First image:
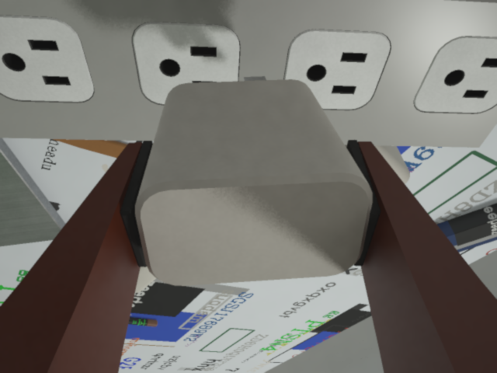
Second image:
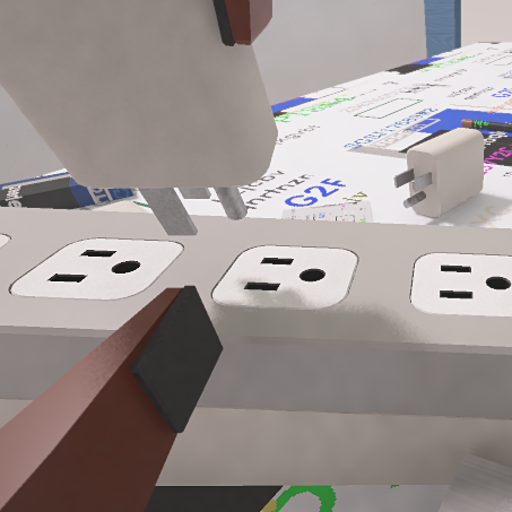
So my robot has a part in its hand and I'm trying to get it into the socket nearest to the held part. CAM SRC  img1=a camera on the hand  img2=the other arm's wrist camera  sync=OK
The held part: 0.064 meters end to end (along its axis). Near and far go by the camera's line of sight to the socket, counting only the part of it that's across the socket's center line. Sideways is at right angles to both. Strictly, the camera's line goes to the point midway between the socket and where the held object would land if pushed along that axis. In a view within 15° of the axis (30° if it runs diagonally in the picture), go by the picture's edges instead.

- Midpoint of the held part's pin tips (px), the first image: (237, 100)
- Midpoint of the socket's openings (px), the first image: (188, 68)
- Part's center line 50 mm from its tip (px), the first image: (250, 191)
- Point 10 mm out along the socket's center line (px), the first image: (186, 87)
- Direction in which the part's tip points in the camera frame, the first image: [-0.08, -0.55, 0.83]
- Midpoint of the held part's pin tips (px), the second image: (213, 215)
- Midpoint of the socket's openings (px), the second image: (289, 274)
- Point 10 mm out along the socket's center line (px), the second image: (283, 238)
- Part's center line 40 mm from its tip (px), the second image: (116, 26)
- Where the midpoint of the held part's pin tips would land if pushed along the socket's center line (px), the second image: (229, 271)
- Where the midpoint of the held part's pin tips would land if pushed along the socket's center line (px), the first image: (236, 70)
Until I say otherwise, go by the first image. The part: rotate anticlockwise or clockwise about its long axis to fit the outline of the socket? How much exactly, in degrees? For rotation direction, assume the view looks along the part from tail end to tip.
Clockwise, 3 deg
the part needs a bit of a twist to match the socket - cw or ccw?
cw
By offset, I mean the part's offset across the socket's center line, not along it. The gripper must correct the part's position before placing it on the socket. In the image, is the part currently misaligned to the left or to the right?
To the right
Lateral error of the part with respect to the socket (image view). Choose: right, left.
Right
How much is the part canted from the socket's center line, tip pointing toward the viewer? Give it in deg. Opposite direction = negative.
-18
